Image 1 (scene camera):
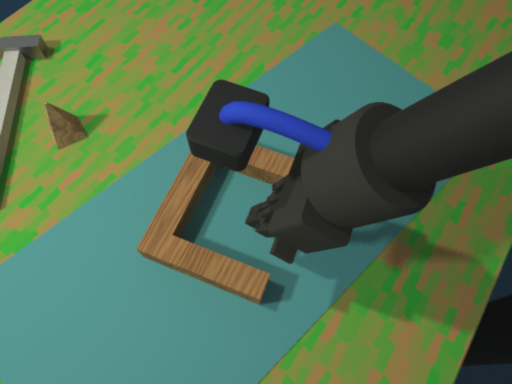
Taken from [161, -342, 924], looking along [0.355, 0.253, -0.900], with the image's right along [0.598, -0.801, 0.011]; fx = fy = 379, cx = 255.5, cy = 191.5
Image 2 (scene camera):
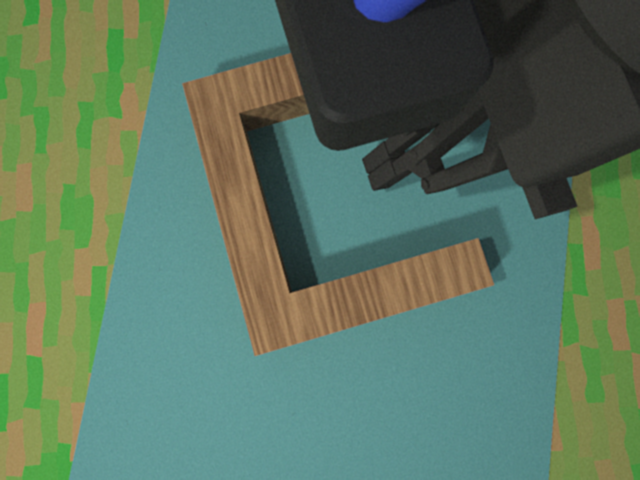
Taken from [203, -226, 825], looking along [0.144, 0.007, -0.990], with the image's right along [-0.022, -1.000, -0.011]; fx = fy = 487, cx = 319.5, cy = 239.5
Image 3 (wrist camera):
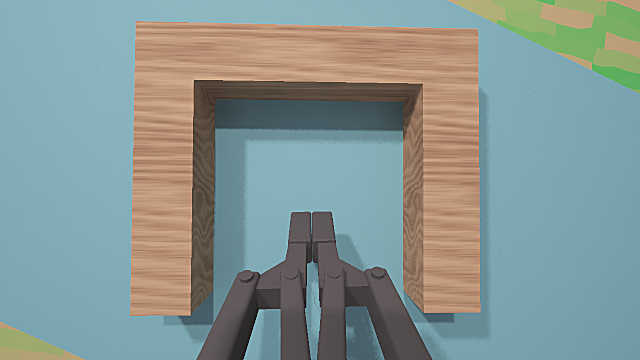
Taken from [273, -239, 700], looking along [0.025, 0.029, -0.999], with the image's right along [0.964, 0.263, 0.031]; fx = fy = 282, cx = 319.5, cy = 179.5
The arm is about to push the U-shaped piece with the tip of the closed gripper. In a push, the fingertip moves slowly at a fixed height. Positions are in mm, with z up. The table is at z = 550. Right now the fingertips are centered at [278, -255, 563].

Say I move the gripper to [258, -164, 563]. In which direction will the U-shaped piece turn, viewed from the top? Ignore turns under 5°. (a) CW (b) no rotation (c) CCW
b
